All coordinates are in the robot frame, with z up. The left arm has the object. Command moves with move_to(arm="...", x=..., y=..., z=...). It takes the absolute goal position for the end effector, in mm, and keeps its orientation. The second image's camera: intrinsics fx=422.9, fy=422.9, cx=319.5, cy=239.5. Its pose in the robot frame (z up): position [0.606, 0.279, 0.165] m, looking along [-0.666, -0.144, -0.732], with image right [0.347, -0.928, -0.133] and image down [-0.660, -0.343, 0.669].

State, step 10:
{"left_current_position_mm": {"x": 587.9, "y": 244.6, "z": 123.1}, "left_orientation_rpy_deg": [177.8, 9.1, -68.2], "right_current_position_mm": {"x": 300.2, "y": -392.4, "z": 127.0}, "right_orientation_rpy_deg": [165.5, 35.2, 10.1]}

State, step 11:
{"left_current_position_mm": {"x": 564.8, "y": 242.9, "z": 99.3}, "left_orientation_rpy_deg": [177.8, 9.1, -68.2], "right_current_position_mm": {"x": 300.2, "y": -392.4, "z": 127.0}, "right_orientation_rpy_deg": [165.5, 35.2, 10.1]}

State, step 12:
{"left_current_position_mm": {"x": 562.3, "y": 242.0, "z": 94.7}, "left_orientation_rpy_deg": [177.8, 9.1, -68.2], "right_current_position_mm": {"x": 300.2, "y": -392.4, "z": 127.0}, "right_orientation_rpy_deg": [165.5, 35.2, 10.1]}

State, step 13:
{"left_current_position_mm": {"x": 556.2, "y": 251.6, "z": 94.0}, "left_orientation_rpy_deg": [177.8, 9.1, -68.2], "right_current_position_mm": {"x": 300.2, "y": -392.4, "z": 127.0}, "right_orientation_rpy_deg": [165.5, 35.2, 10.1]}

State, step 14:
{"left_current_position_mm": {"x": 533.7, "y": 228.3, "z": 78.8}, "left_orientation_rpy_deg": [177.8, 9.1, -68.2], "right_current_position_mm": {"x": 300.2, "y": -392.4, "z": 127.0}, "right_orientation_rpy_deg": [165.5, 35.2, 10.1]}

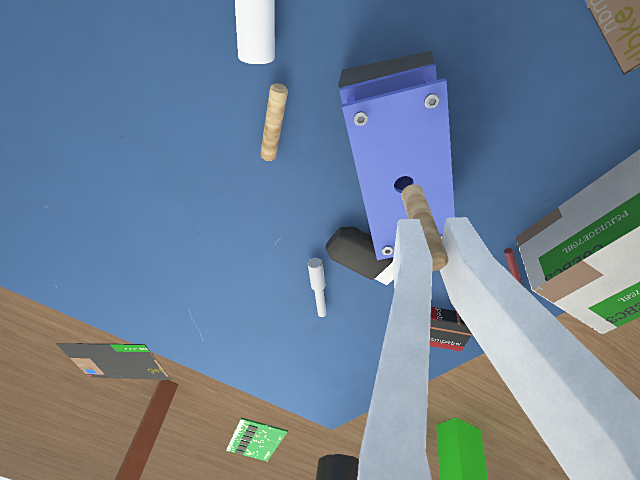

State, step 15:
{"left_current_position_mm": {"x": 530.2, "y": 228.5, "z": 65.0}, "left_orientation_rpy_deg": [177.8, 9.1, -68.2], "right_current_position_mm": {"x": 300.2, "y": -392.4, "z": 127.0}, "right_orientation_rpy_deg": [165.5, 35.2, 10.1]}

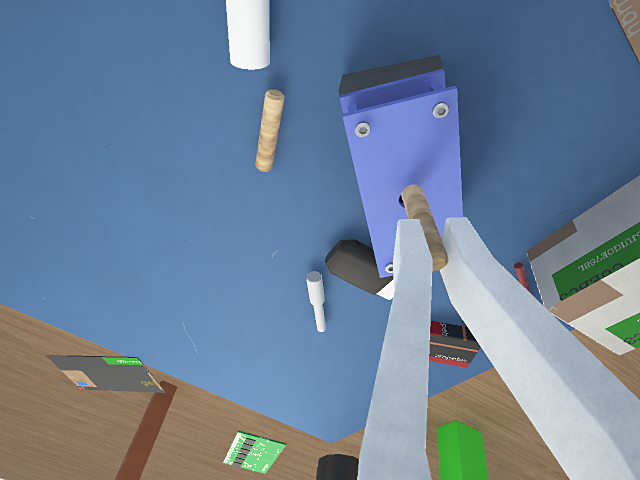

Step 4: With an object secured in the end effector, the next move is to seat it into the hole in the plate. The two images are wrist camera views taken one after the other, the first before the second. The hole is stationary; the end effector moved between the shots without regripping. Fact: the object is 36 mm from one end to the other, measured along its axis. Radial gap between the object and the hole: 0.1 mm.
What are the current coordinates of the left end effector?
{"x": 530.2, "y": 228.5, "z": 65.0}
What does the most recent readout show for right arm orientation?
[165.5, 35.2, 10.1]
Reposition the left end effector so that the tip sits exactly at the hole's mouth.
move_to(arm="left", x=525.4, y=226.7, z=62.7)
